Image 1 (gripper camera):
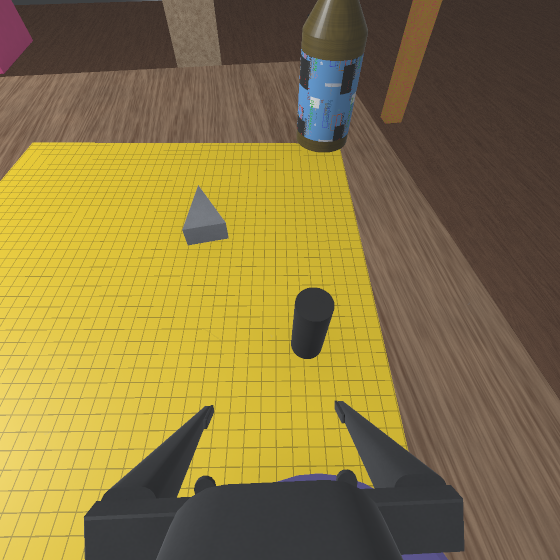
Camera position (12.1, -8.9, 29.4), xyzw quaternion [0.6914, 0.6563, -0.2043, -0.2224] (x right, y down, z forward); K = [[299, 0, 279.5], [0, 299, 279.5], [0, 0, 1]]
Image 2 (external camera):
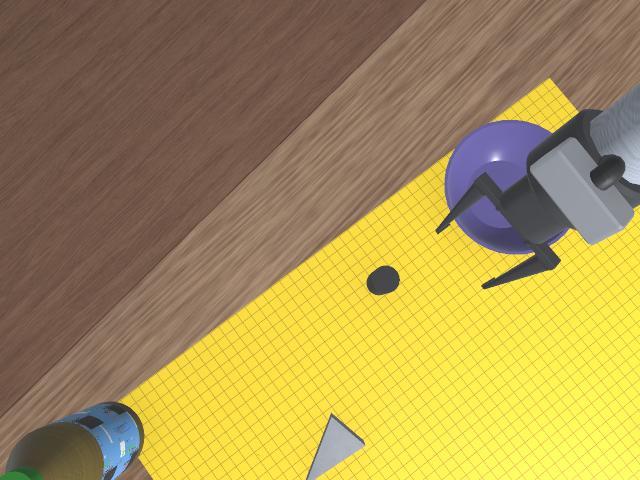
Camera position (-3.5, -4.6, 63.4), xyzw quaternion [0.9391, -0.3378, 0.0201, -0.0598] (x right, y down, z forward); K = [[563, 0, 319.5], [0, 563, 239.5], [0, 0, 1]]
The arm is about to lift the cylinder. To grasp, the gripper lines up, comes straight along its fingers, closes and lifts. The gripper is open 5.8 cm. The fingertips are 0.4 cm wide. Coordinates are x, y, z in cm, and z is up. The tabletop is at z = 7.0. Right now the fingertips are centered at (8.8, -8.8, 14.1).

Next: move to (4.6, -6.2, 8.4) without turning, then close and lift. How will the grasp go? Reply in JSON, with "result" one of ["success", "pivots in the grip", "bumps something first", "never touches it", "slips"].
{"result": "never touches it"}

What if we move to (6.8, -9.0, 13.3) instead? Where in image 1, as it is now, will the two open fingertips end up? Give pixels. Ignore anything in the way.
(215, 373) and (322, 369)

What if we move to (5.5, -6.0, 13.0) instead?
(270, 349) and (370, 346)

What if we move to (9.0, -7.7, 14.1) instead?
(238, 412) and (358, 408)

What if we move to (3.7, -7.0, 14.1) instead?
(251, 313) and (350, 310)

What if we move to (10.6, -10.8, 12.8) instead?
(174, 456) and (295, 451)
